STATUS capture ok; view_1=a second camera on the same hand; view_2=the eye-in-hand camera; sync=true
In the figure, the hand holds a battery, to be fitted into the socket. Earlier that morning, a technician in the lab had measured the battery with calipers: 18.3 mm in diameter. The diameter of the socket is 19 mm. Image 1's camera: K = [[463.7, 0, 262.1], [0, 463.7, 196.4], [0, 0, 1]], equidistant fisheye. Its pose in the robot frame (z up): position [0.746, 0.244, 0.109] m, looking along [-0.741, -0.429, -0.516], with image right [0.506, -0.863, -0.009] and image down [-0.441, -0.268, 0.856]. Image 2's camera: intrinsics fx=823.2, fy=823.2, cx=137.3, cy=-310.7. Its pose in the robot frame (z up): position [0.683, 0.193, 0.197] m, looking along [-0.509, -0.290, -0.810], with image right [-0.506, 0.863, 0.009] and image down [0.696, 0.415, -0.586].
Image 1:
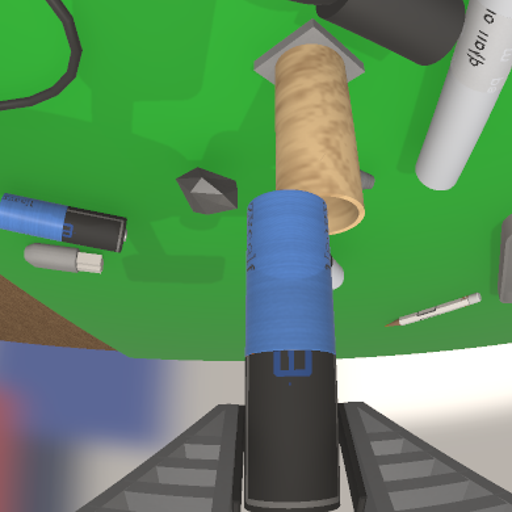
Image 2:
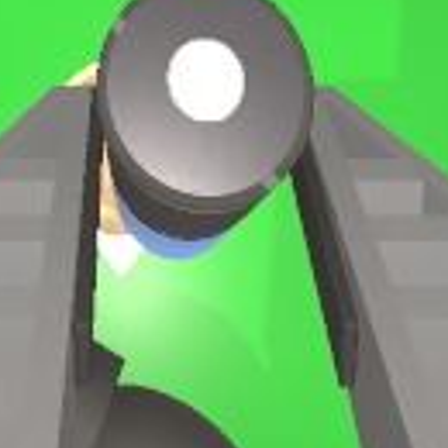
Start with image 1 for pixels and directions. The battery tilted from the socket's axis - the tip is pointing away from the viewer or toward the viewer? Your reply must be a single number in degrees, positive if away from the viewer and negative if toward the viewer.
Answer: -2
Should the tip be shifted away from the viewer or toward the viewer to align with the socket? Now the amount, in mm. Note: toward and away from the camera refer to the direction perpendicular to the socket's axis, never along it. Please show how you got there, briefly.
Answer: Tip at (287, 208), socket at (320, 216)
Gap along the axis ≈ 1.6 mm
Pushed straight in, it lands at (287, 202)
Its miss has a component of 15.3 px toward the viewer
Scale that way ≈ 2.07 px/mm
Offset = 15.3 / 2.07 = 7.4 mm
Final answer: 7.4 mm away
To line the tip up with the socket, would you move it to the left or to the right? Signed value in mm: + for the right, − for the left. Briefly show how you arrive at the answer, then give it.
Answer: Tip at (287, 208), socket at (320, 216)
Gap along the axis ≈ 1.6 mm
Pushed straight in, it lands at (287, 202)
Its miss has a component of 32.9 px to the left
Scale that way ≈ 4.21 px/mm
Offset = 32.9 / 4.21 = 7.8 mm
Final answer: 7.8
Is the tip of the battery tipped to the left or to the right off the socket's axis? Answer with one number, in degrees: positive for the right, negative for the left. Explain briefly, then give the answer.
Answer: Tip at (287, 208)
50 mm back along its center line: (291, 435)
If it were straight, that would be at (289, 435)
The difference has a component of 1.7 px to the right
At about 5.2 px/mm, that's 1.7 / 5.2 = 0.3 mm
Its rear end leans asin(0.3 / 50) = 0° that way
Final answer: 0
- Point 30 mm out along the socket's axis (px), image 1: (326, 336)
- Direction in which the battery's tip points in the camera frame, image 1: [0.00, -0.87, 0.49]
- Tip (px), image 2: (176, 184)
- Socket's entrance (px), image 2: (118, 134)
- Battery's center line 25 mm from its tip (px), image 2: (183, 157)
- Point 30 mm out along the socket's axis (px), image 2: (116, 98)
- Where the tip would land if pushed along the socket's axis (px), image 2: (175, 185)
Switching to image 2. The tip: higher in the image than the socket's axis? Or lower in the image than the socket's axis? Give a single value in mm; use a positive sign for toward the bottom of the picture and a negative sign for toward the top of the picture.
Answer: 6.6
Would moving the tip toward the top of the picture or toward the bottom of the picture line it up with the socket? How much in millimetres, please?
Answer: 6.6 mm up
